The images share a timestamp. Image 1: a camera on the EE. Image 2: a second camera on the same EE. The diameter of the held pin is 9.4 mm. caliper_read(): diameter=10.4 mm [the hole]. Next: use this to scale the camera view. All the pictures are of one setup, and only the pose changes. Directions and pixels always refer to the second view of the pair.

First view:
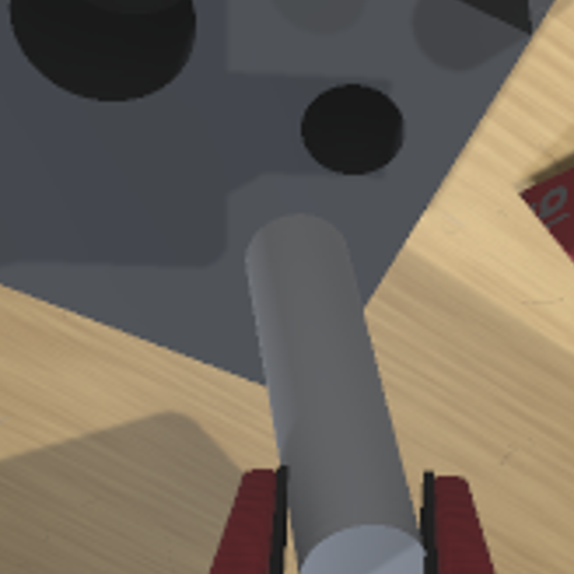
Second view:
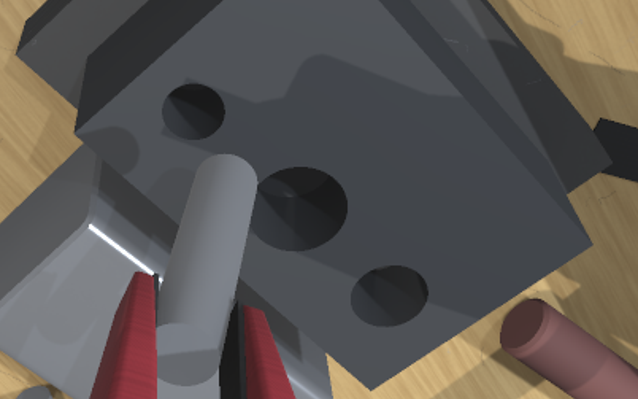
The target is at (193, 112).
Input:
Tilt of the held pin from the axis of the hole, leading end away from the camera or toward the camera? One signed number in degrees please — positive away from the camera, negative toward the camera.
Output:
2.2
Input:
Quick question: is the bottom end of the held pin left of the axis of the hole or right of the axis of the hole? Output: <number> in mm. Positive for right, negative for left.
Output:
4.8
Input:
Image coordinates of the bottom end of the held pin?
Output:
(226, 181)
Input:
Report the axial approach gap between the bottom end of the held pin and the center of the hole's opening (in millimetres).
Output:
20.8

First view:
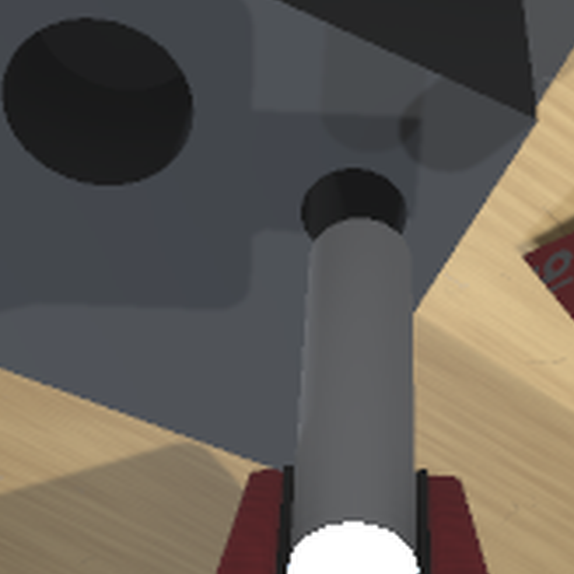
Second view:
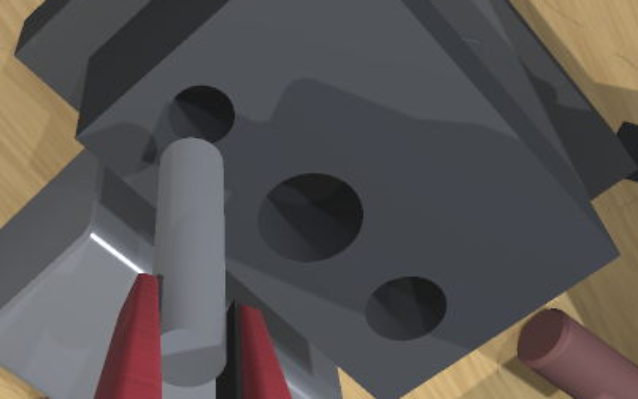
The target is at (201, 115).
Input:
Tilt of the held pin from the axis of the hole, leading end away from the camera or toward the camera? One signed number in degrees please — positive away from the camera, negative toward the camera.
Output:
-2.5
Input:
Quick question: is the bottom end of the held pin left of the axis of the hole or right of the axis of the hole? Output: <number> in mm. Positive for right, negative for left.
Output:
-1.6
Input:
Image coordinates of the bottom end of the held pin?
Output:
(191, 164)
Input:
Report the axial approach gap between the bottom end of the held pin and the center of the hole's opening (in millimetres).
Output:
11.7

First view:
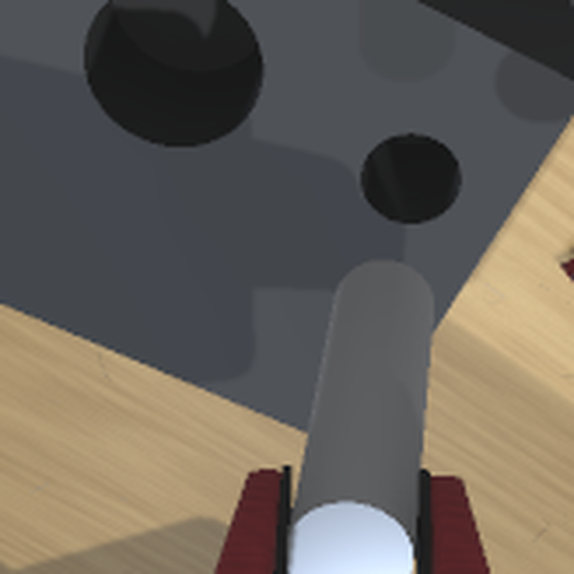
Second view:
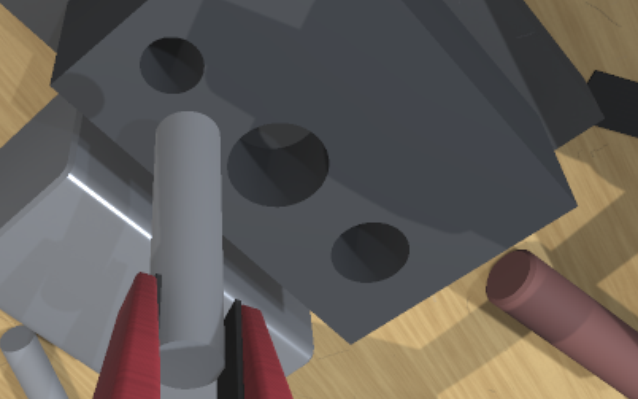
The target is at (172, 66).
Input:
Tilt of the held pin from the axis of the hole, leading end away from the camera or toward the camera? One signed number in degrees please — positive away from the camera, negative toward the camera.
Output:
-6.5
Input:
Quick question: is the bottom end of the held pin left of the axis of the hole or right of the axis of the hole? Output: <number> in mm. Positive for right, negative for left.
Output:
2.8
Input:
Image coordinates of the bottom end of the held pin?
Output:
(187, 136)
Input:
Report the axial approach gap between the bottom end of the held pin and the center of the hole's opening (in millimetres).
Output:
21.7

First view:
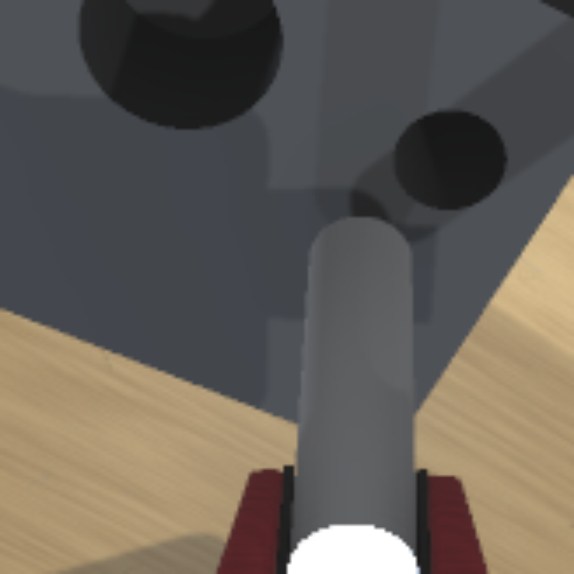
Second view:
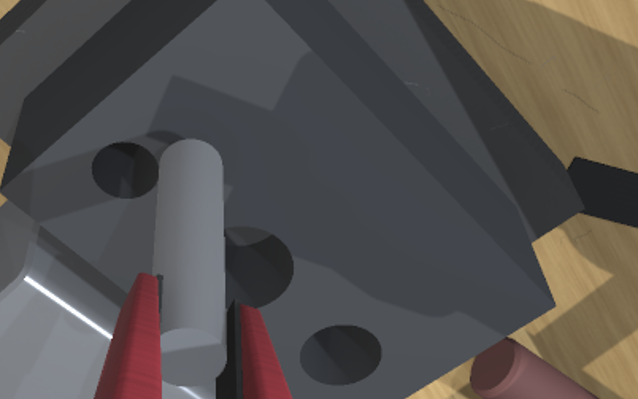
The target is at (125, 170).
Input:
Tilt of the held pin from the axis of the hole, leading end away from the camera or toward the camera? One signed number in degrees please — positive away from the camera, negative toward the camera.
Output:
0.0
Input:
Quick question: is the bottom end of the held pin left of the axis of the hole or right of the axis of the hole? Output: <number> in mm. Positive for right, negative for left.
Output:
9.8
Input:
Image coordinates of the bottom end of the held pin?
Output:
(191, 166)
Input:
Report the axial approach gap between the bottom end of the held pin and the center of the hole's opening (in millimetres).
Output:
5.2

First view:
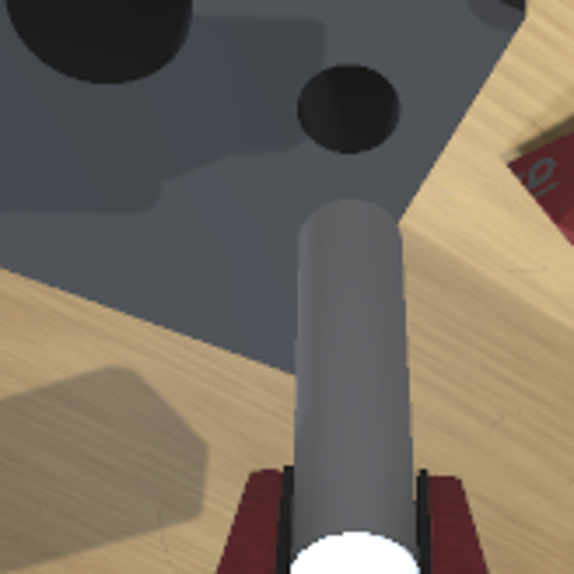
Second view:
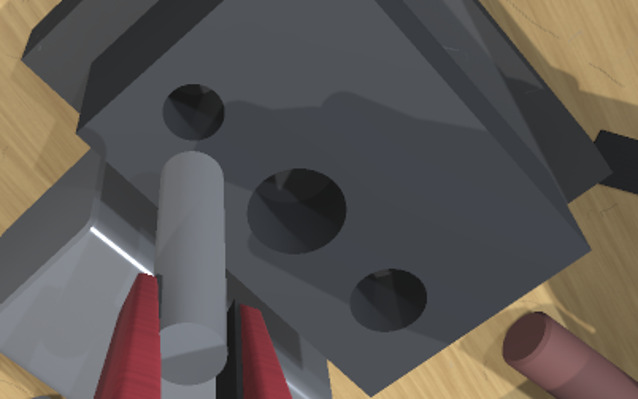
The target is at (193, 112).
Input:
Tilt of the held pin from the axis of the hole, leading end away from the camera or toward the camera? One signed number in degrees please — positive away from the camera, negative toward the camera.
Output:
-0.2
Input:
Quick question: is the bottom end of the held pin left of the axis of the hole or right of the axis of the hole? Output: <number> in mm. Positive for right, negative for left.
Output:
0.0
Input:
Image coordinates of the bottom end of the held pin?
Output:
(192, 179)
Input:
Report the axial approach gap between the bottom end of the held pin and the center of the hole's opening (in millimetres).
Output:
22.5
